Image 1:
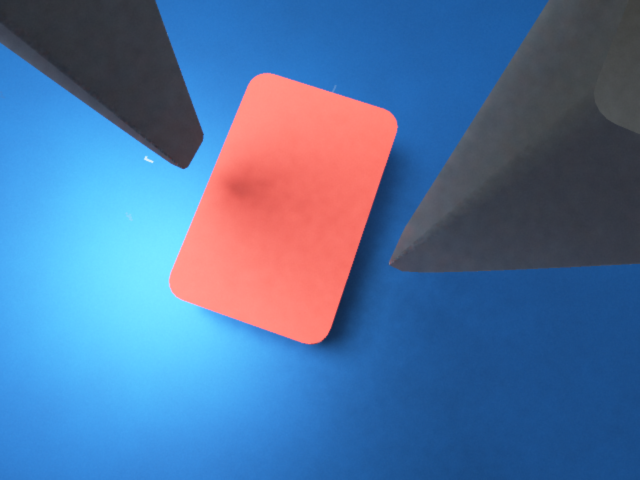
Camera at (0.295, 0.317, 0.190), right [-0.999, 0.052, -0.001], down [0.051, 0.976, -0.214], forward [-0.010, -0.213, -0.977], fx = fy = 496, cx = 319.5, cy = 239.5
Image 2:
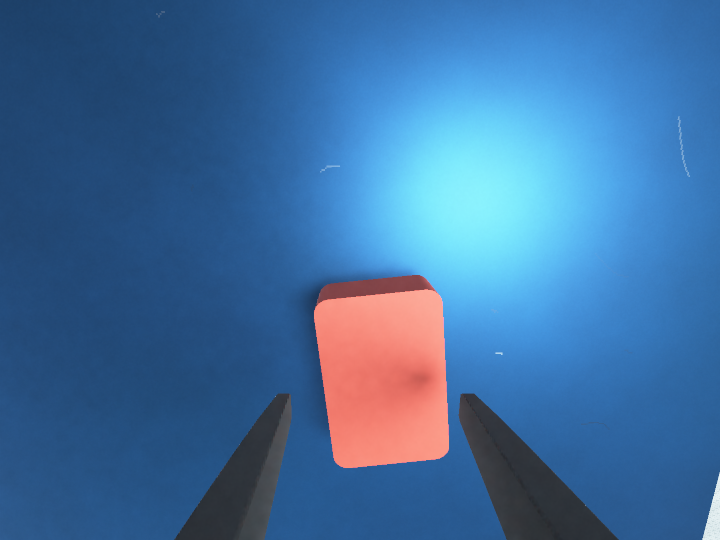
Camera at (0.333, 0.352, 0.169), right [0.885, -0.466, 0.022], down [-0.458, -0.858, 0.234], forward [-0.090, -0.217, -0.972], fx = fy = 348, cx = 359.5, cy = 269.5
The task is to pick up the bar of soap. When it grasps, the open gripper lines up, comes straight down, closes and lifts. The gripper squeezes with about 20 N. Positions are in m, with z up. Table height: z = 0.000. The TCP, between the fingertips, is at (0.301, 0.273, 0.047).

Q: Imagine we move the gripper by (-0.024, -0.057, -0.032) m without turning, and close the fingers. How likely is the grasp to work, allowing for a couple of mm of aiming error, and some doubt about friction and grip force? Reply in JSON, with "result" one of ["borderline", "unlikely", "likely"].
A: {"result": "unlikely"}

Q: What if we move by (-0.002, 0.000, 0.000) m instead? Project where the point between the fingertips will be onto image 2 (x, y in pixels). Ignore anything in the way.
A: (371, 407)

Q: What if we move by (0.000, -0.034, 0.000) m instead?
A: (412, 467)

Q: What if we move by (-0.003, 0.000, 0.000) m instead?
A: (368, 408)

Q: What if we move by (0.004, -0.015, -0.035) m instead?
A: (390, 382)

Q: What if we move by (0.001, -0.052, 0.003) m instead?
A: (435, 503)

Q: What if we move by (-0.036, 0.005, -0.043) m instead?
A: (304, 376)
